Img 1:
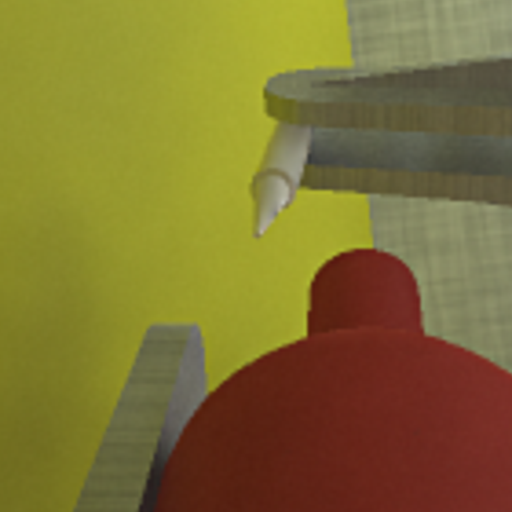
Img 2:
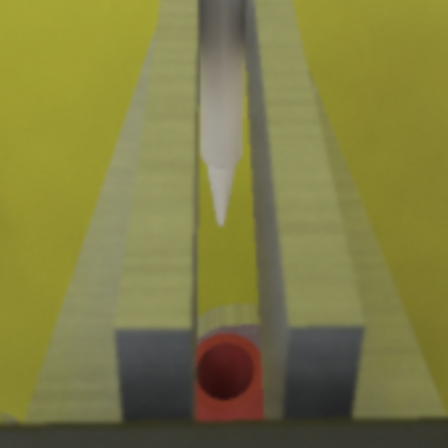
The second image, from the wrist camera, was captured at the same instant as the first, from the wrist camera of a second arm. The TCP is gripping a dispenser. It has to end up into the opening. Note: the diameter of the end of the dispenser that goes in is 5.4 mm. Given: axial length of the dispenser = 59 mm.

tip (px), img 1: (257, 235)
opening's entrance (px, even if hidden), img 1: (364, 296)
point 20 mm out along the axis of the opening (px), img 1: (362, 222)
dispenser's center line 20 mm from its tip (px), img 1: (275, 184)
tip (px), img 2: (220, 223)
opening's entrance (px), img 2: (225, 370)
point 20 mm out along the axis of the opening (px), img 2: (216, 286)
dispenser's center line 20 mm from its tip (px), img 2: (221, 140)
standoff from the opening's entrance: 17.7 mm
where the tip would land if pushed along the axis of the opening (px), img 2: (227, 293)
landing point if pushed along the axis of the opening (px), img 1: (246, 302)
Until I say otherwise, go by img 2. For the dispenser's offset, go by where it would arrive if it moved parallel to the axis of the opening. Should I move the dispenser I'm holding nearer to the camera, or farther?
I should move it nearer.
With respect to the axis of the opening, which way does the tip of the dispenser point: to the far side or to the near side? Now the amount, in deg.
far side, 4 degrees
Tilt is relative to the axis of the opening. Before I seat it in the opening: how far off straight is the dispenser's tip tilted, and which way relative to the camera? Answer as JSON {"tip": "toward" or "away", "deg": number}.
{"tip": "away", "deg": 4}
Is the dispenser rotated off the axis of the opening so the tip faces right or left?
left
